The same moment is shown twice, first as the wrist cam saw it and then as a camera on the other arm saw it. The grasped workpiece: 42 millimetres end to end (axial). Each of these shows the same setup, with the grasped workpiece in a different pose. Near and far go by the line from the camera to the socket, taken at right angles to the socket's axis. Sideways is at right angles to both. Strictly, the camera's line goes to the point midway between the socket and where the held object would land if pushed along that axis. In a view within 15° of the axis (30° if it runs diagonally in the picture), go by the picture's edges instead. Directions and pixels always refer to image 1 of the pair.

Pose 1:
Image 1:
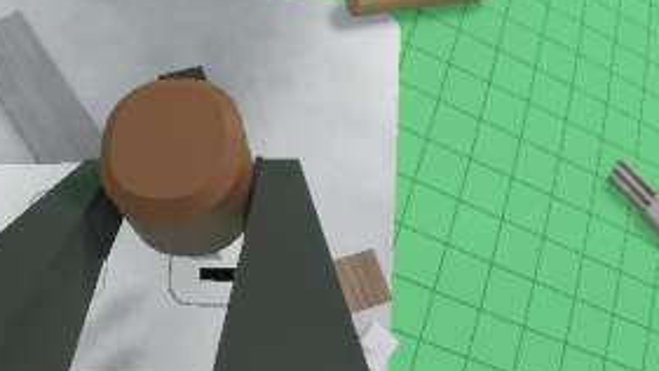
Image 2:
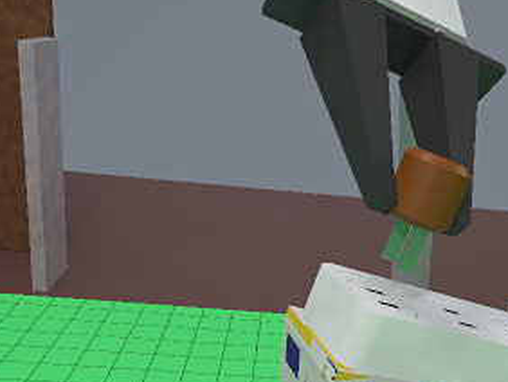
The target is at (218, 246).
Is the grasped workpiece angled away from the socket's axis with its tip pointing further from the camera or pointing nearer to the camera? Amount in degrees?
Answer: 0°
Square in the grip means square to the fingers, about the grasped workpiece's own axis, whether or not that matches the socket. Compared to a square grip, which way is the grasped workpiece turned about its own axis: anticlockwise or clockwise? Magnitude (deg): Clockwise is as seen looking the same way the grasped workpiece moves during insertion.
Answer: 0°
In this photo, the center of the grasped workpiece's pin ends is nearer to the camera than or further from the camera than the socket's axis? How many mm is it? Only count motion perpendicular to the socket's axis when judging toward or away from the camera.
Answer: 0 mm
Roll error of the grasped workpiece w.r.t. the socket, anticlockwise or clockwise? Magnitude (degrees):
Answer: 0°
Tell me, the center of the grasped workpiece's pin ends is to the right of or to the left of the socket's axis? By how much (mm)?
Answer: 0 mm
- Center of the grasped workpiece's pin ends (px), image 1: (209, 227)

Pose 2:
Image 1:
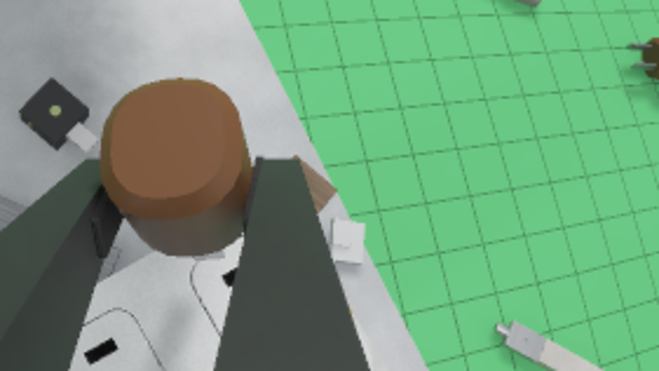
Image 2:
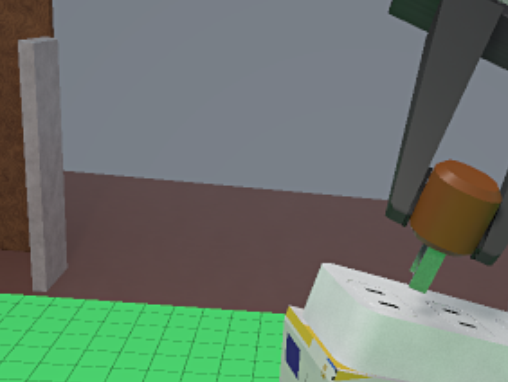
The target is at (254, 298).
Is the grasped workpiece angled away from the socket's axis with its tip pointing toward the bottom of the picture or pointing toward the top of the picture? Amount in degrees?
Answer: 13° down
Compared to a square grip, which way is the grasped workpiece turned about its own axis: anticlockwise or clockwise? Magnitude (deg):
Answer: 6° anticlockwise
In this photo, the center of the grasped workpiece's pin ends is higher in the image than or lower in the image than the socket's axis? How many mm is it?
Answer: 14 mm higher
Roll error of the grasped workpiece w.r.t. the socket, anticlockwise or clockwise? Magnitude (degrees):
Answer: 25° clockwise
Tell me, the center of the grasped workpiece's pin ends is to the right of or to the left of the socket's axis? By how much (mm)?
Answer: 9 mm left
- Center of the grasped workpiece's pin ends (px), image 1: (209, 227)

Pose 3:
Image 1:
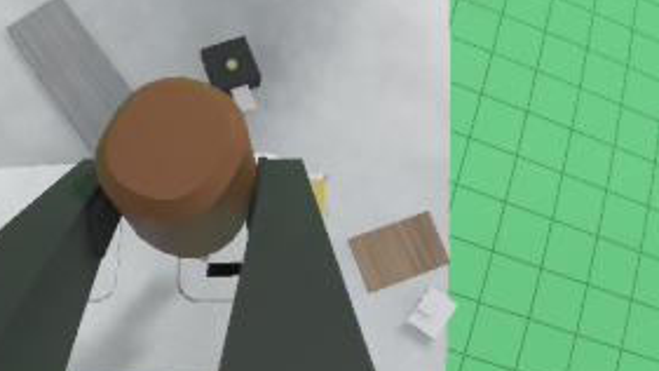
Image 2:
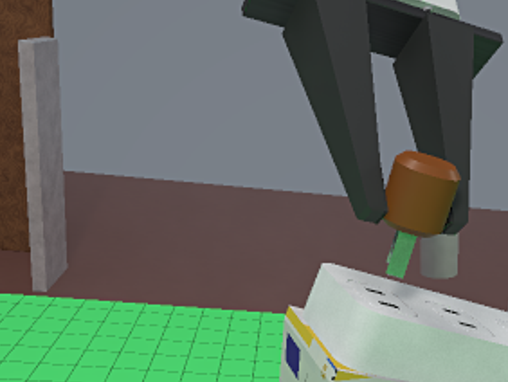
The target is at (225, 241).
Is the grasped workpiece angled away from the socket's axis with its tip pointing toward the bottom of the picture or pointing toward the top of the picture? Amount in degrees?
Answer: 4° down
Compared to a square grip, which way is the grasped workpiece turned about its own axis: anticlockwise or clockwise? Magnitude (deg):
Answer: 25° clockwise
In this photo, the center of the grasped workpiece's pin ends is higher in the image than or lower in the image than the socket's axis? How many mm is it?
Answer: 0 mm
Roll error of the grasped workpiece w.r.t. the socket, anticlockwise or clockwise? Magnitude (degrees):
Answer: 25° clockwise
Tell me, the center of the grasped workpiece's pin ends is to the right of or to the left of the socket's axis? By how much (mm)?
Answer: 0 mm
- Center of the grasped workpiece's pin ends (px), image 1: (209, 227)

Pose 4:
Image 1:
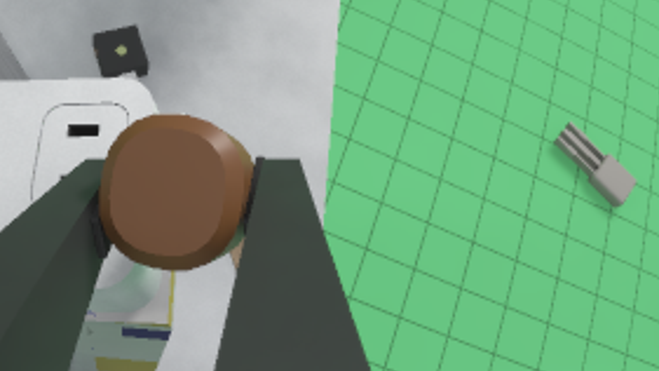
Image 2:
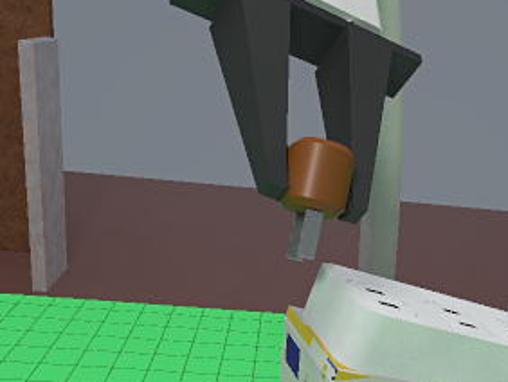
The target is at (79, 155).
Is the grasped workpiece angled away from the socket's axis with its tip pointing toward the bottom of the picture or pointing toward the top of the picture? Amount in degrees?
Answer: 21° up
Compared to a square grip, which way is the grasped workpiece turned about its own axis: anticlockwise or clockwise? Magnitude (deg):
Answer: 8° clockwise
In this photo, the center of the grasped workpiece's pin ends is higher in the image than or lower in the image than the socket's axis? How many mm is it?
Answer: 10 mm lower
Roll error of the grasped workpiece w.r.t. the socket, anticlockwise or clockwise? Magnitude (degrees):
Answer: 8° clockwise
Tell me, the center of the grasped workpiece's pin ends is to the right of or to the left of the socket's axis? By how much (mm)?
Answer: 32 mm right
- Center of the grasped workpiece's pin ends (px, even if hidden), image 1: (210, 194)

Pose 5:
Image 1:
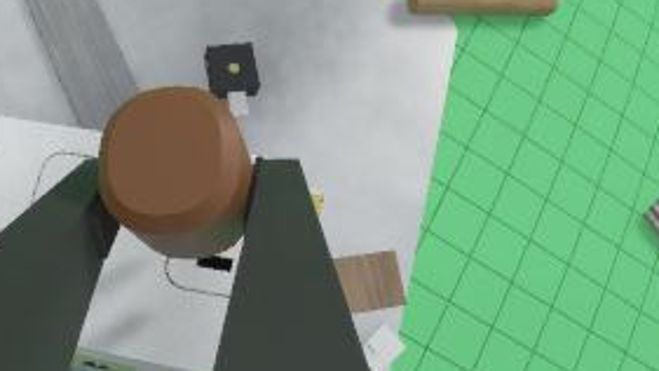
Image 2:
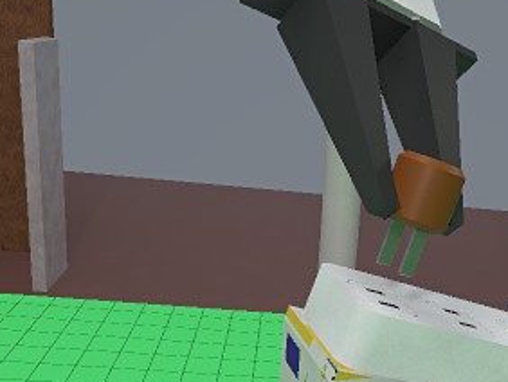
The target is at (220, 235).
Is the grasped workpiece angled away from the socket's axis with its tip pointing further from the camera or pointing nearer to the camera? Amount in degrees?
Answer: 4° further
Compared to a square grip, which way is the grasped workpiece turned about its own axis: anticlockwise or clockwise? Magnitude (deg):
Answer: 4° anticlockwise
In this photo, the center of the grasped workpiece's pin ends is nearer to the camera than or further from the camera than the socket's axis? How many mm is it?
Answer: 0 mm
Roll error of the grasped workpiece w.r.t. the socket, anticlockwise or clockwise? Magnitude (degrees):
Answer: 13° anticlockwise
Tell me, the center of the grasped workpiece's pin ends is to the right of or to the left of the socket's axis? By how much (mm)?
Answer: 0 mm
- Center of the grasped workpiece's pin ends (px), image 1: (212, 218)
